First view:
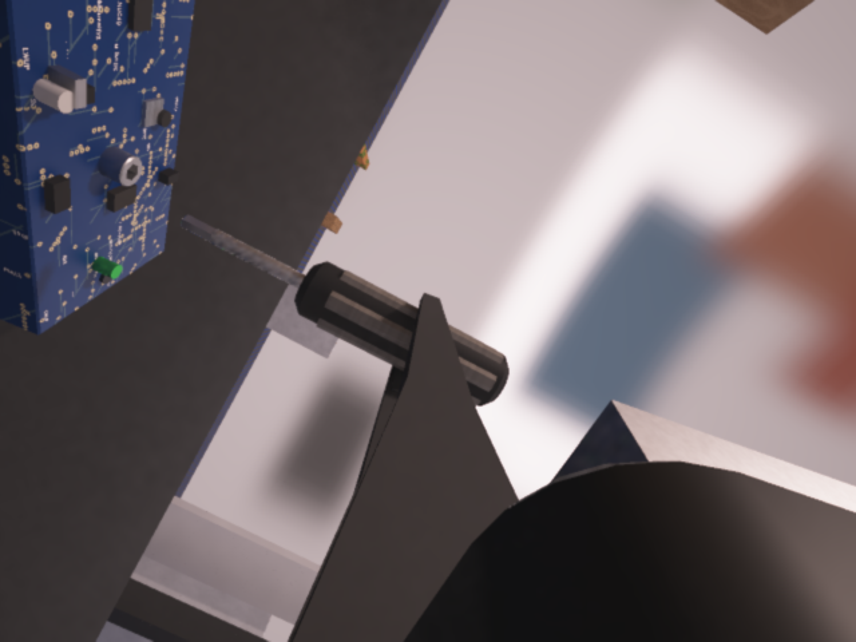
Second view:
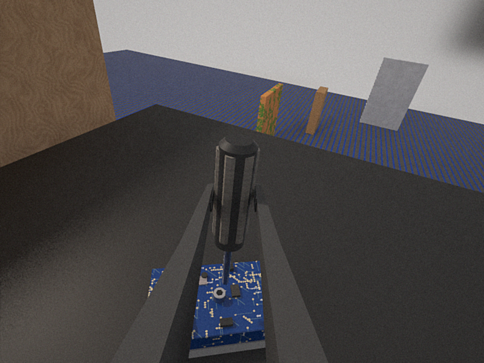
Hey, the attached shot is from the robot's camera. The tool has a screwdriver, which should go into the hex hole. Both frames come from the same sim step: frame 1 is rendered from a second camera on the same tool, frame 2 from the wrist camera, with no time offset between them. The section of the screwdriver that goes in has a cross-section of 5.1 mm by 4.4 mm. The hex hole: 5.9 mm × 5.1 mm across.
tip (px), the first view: [185, 221]
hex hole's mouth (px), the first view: [132, 172]
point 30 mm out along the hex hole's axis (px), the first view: [222, 216]
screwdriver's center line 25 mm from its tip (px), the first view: [257, 259]
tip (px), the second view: [225, 282]
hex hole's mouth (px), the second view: [219, 292]
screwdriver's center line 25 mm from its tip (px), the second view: [227, 260]
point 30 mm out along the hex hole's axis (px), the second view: [221, 267]
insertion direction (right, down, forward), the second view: [-0.09, 0.86, 0.51]
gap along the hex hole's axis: 22.6 mm
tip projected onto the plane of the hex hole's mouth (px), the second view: [223, 301]
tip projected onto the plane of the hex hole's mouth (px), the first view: [113, 186]
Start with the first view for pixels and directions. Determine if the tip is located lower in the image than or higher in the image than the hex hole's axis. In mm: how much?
lower, 6.6 mm
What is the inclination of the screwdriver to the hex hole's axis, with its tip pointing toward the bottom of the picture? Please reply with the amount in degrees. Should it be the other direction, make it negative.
-2
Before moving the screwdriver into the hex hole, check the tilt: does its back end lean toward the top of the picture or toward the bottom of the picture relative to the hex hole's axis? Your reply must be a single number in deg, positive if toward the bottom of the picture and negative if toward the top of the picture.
2
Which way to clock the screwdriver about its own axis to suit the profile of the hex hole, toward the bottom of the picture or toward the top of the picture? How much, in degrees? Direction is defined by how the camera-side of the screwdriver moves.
Hard to tell from this view: somewhere between 2° up and 30° down. A closer look or another angle would help.
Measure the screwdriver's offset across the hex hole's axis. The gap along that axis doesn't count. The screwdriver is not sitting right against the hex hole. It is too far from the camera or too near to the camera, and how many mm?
Too near to the camera, by 5.1 mm.
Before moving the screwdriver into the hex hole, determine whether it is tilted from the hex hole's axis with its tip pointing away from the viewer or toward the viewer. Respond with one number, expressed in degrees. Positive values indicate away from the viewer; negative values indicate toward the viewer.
2
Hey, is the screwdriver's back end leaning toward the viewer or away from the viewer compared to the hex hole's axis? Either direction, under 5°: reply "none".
none
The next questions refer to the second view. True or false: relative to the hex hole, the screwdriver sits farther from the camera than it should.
False
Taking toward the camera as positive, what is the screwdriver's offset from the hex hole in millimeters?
7.5 mm
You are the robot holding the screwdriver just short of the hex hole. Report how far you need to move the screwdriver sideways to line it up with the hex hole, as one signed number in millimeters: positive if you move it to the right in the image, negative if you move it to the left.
-3.7 mm
